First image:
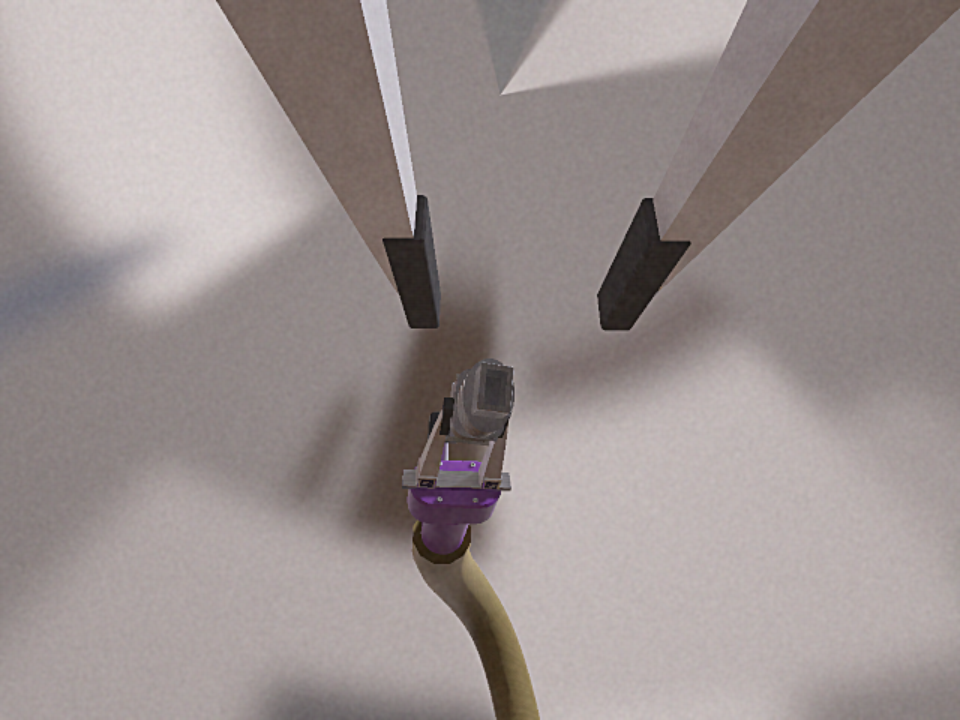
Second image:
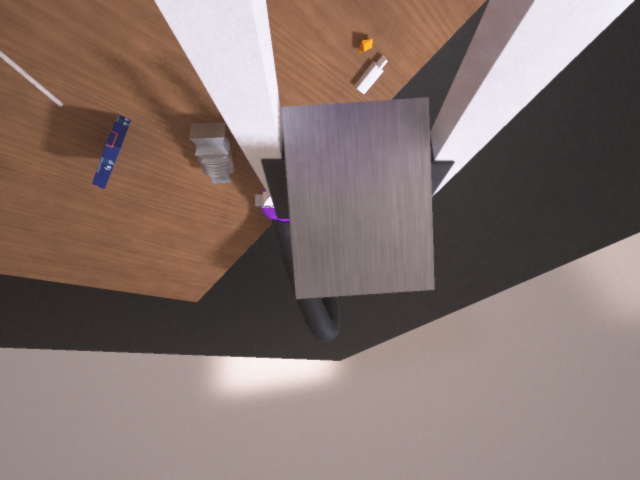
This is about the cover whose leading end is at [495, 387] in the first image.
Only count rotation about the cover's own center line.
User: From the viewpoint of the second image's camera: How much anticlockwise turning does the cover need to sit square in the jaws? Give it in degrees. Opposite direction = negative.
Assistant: -4
